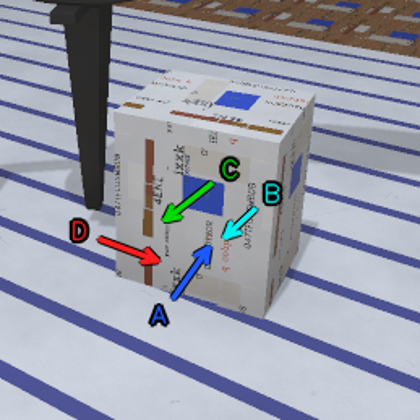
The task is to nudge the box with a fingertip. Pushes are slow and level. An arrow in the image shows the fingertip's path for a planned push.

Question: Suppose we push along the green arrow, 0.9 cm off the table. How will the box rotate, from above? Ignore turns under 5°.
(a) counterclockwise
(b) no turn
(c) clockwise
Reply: a
